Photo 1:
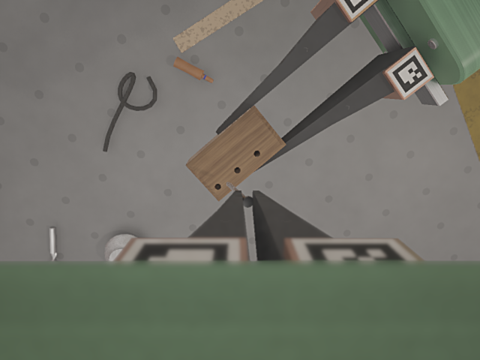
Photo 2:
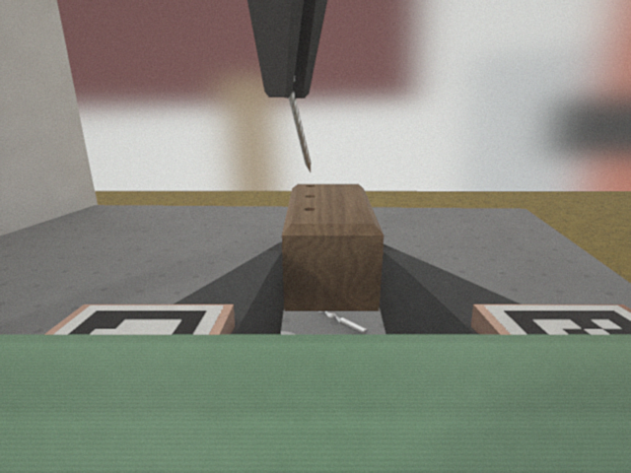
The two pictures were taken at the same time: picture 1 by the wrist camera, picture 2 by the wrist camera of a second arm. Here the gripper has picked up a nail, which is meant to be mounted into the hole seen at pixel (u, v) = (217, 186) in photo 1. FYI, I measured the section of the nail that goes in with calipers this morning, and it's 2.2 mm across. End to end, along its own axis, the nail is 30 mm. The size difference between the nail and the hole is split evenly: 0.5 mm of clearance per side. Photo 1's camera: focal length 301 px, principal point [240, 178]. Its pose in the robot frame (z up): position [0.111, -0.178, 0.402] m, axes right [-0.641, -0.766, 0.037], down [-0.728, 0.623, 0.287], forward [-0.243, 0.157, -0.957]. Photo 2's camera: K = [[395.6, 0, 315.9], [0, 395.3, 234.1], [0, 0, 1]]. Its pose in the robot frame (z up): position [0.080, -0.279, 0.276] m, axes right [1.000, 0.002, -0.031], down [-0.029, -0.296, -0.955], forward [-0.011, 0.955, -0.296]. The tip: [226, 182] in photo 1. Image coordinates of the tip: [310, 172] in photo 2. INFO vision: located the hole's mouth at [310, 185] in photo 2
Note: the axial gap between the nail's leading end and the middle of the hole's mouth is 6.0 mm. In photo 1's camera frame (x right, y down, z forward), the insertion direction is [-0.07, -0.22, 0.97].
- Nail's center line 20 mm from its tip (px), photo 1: [239, 194]
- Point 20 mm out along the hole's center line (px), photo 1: [218, 197]
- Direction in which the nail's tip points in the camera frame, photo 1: [-0.34, -0.26, 0.90]
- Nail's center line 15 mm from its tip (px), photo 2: [299, 128]
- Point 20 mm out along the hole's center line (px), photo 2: [310, 127]
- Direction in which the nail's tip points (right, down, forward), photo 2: [0.22, 0.83, 0.51]
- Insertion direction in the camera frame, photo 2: [0.00, 0.93, 0.37]
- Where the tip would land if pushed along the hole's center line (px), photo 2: [310, 190]
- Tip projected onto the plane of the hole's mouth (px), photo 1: [226, 179]

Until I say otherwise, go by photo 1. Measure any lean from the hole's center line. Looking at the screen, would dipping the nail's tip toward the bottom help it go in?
Yes

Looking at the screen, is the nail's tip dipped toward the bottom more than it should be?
No

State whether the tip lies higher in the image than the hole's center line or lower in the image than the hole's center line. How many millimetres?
3.7 mm higher

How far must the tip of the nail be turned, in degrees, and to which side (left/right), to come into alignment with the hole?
16 degrees, right
